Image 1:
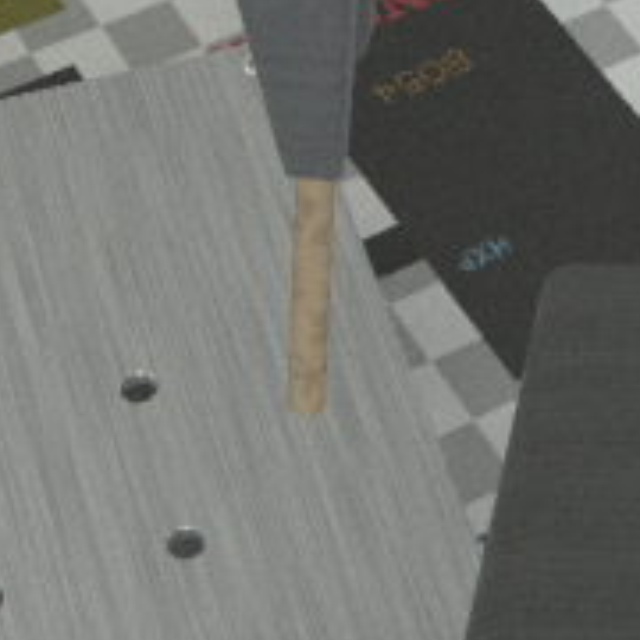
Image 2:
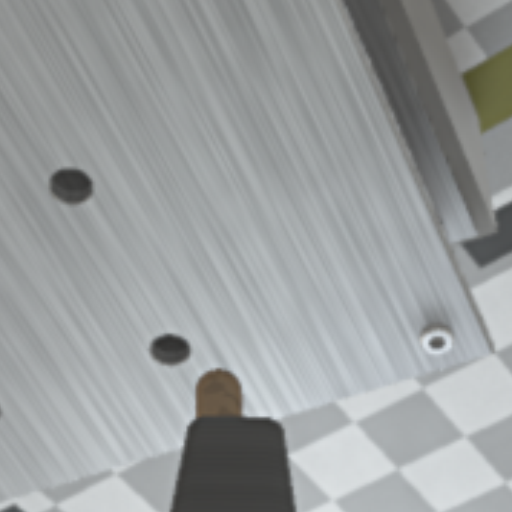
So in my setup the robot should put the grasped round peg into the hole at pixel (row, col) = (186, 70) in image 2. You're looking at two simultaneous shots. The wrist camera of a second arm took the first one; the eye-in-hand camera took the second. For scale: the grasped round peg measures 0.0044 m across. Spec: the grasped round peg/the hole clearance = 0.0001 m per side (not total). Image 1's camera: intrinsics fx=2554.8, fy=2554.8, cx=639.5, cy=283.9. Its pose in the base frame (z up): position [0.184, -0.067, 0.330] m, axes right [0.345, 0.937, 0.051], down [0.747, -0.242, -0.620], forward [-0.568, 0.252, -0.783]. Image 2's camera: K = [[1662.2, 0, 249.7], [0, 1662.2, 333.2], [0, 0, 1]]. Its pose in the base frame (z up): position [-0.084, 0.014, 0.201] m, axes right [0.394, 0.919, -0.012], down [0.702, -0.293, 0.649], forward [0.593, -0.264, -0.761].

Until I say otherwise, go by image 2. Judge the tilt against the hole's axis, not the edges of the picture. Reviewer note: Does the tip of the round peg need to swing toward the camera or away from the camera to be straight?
The tip needs to swing 20° toward the camera.
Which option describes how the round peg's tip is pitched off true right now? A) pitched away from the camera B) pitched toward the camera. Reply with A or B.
A
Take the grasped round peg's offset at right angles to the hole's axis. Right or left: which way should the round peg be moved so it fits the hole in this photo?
left
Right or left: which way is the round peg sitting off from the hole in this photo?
right
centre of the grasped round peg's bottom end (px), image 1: [305, 408]
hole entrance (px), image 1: [185, 542]
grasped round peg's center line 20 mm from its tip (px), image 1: [311, 262]
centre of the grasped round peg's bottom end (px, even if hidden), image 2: [218, 387]
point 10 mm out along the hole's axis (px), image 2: [61, 242]
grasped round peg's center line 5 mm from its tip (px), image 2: [219, 408]
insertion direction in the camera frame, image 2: [0.01, -0.65, 0.76]
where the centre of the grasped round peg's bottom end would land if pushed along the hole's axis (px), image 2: [226, 190]
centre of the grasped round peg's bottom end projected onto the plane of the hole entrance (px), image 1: [318, 554]
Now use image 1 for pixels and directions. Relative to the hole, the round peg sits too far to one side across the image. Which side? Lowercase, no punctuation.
right
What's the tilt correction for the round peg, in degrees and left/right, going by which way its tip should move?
7° right
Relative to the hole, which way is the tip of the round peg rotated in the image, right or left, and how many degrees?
Left, 7 degrees
